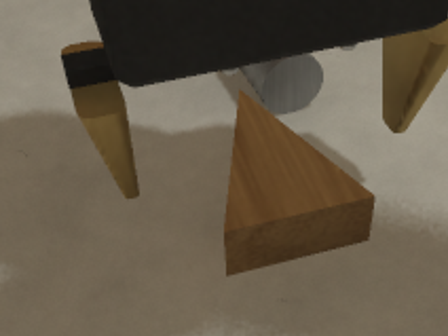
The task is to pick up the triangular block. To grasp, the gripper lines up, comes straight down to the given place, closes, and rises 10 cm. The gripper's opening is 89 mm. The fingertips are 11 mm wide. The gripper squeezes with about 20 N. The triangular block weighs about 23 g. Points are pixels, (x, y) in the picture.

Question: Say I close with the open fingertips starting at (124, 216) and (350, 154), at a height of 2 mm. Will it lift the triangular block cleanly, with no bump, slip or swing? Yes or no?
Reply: Yes
